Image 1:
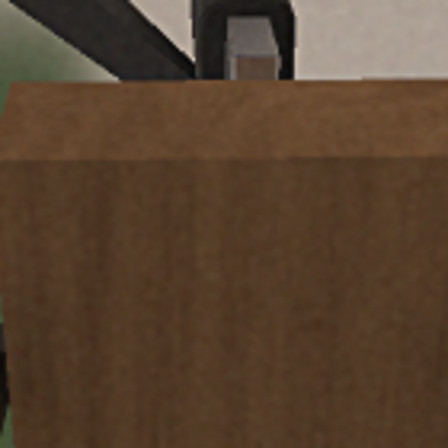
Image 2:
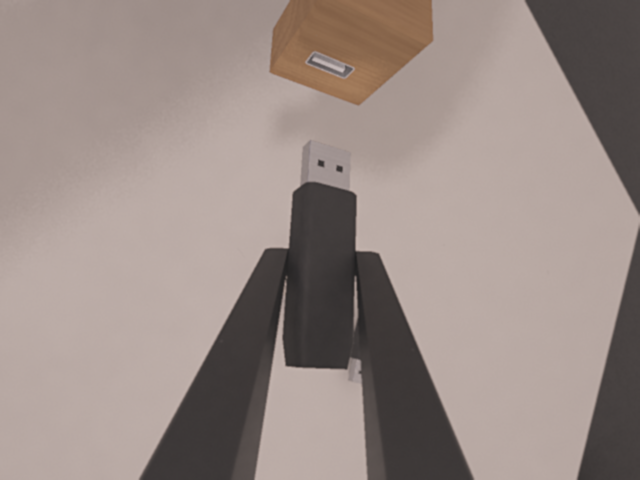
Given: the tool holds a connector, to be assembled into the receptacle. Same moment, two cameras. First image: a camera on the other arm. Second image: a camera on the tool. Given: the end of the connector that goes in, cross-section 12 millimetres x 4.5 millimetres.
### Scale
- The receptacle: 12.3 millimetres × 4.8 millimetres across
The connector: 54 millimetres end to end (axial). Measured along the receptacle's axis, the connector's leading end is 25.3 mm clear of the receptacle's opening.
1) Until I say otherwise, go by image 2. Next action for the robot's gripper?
It's lined up and straight, so slide it straight in.

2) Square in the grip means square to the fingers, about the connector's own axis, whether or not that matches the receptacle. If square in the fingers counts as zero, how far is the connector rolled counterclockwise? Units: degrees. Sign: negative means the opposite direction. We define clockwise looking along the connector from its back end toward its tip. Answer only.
-29

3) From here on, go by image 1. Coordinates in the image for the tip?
(255,114)

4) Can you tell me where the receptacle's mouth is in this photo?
(276,227)

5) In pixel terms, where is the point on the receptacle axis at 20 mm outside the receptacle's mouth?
(259,134)

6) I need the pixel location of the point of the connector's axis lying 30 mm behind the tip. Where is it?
(237,19)

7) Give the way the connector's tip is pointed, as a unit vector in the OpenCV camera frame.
[0.04, 0.50, -0.86]

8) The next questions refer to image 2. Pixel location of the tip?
(326,149)

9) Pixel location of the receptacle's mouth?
(330,65)

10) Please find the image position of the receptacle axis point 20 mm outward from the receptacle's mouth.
(327,130)

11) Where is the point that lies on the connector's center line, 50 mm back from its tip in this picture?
(317,350)

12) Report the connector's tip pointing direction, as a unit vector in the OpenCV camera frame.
[0.05, -0.96, 0.27]

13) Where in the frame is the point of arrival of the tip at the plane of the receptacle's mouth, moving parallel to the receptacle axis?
(330,65)

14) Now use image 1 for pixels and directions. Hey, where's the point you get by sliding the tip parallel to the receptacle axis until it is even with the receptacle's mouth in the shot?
(275,227)

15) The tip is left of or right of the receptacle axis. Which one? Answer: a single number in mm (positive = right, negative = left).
-0.1
